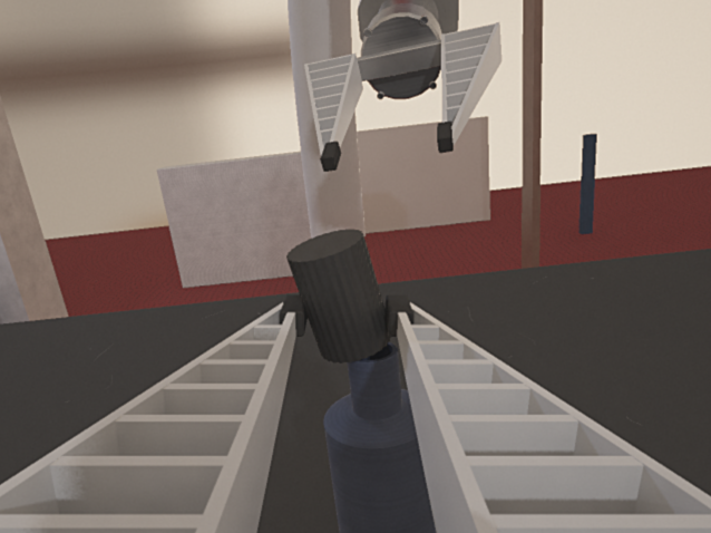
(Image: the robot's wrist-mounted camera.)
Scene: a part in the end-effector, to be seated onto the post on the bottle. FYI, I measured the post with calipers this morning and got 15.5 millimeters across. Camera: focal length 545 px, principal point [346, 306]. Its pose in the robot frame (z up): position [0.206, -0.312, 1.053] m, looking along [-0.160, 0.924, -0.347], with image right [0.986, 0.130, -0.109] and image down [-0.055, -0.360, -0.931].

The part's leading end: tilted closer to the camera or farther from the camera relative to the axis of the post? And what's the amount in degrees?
Farther, 4 deg

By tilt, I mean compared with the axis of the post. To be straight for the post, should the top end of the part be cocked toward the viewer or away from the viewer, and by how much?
Away from the viewer, 4°

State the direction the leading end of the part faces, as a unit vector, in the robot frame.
[0.17, 0.09, -0.98]

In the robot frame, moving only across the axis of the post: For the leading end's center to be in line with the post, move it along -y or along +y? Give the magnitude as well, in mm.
+y, 0.6 mm

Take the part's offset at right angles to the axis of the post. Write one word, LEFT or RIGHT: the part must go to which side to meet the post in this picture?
RIGHT

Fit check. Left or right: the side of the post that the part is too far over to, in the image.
Left

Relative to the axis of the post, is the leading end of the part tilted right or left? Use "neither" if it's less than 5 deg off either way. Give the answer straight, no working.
Right

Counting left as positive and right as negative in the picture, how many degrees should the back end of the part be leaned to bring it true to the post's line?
-10°

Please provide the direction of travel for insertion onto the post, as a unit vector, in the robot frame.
[0.00, 0.00, -1.00]

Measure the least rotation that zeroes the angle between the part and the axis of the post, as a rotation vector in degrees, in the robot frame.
[-5, 10, 0]

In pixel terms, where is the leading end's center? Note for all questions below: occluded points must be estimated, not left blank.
[356, 342]

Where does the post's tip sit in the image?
[371, 350]

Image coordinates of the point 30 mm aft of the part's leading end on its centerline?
[326, 249]

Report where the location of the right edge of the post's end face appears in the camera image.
[397, 348]

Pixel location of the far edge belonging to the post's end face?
[370, 340]

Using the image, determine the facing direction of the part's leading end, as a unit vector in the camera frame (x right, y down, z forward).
[0.28, 0.87, 0.40]

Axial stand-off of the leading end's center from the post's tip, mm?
3.3 mm

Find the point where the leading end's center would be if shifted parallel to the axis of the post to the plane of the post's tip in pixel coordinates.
[357, 352]
